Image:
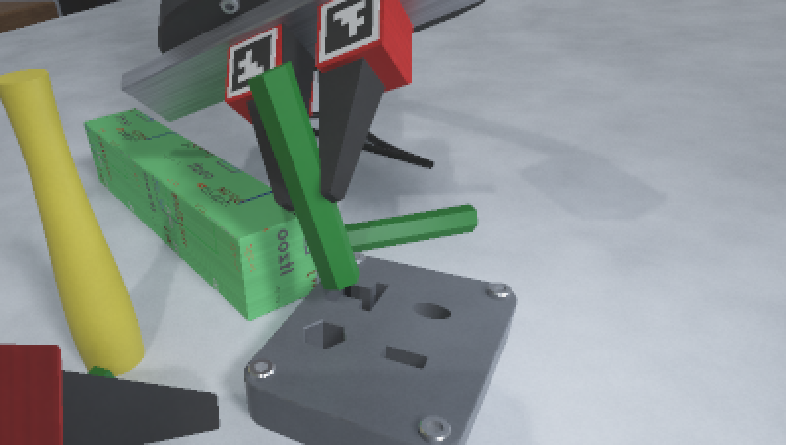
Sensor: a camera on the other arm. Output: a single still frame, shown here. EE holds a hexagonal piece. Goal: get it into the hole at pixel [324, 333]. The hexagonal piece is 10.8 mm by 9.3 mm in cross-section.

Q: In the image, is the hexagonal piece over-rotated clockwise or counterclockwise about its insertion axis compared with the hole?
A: clockwise

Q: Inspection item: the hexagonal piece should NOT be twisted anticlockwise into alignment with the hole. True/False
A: False

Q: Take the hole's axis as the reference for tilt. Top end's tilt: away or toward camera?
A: away

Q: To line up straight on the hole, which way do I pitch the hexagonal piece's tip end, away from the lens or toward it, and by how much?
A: Away from the lens, 8°

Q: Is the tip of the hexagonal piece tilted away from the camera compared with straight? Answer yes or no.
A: no

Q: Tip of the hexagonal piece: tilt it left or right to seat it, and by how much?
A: Left by 18°

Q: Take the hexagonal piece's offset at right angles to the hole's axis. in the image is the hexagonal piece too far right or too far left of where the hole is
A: too far right

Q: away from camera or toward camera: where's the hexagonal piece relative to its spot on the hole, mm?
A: away from camera, 10 mm
